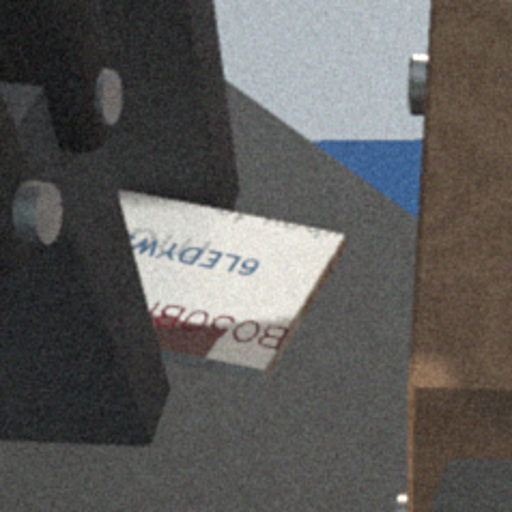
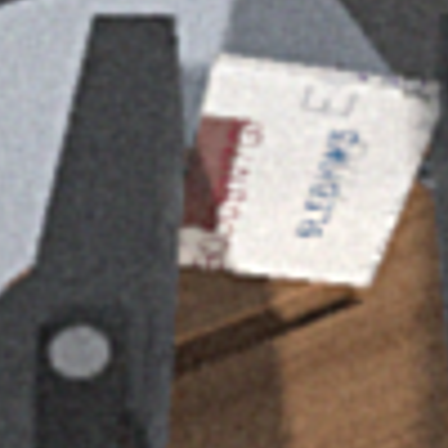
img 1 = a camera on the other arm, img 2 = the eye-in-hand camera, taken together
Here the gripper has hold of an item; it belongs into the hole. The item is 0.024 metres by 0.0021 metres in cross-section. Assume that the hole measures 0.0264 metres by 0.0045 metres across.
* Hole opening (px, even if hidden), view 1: [428, 327]
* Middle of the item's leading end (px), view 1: [308, 303]
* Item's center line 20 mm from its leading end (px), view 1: [146, 271]
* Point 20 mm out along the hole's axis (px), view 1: [255, 319]
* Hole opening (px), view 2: [260, 324]
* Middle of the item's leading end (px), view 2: [267, 268]
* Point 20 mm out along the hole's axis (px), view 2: [251, 228]
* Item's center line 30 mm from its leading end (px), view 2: [326, 89]
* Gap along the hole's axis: 14.1 mm
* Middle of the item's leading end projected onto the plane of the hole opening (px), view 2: [273, 334]
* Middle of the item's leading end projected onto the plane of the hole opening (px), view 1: [429, 309]
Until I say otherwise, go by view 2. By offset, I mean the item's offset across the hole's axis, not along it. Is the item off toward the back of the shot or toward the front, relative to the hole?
Toward the front
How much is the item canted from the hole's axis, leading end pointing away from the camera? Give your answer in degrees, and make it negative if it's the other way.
-2
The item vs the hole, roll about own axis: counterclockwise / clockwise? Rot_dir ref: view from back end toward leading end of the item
Clockwise
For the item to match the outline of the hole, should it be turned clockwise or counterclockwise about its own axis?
Counterclockwise
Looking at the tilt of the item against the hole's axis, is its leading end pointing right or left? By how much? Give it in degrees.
Left, 14°
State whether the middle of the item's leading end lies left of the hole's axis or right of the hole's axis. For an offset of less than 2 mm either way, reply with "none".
none
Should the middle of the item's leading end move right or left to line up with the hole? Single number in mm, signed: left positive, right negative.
1.5
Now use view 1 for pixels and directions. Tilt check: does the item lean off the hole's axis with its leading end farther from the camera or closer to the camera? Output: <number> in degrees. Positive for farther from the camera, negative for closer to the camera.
-12
